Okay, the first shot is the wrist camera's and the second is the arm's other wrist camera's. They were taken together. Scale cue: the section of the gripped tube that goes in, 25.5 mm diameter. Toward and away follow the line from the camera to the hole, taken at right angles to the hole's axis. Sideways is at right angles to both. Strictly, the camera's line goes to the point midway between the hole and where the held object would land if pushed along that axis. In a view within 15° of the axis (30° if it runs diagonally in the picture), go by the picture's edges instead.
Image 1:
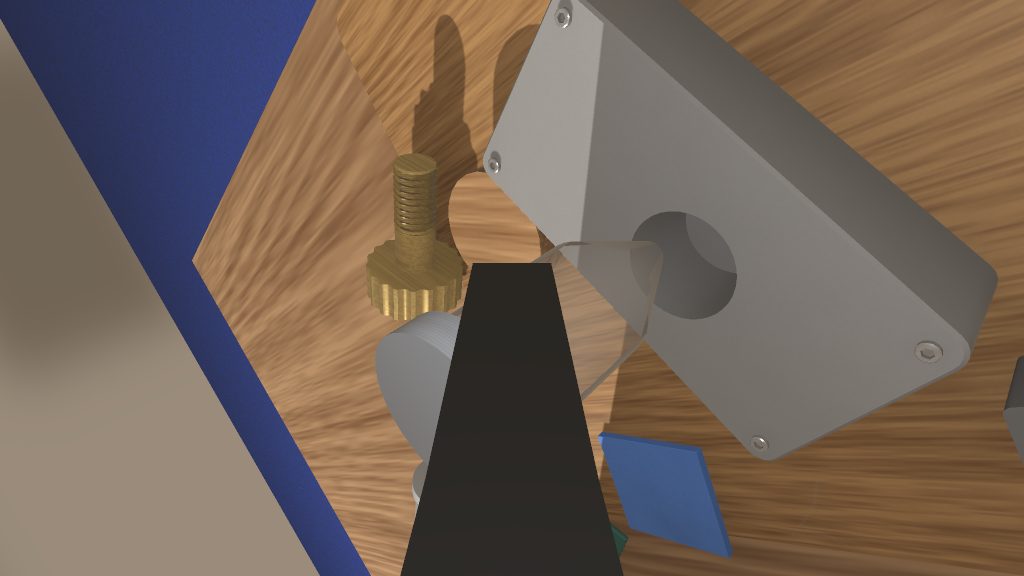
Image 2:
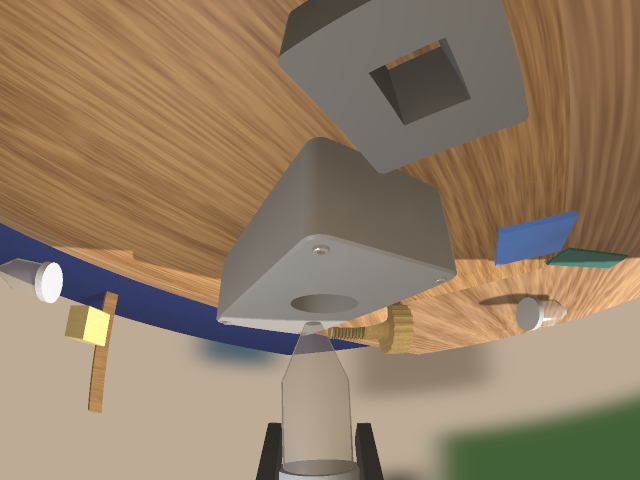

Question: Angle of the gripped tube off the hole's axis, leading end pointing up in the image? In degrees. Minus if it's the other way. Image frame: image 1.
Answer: 2.2
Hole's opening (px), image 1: [679, 266]
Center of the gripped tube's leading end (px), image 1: [650, 254]
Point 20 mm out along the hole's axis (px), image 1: [632, 303]
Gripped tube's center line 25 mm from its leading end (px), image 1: [584, 306]
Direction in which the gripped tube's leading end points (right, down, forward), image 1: [0.66, -0.44, 0.61]
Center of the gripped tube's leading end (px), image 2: [313, 323]
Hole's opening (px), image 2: [324, 304]
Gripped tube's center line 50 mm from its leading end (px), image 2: [317, 451]
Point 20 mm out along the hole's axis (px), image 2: [324, 356]
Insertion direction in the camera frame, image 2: [0.00, -0.88, 0.47]
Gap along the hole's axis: 7 mm
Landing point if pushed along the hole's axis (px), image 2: [313, 307]
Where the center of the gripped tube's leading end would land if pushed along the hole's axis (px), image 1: [665, 243]
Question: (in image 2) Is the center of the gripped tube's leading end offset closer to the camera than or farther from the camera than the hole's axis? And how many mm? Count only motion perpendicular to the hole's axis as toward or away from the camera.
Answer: Farther, 4 mm
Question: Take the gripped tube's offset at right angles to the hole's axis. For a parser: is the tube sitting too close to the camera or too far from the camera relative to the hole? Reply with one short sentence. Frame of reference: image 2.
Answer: It is too far from the camera.
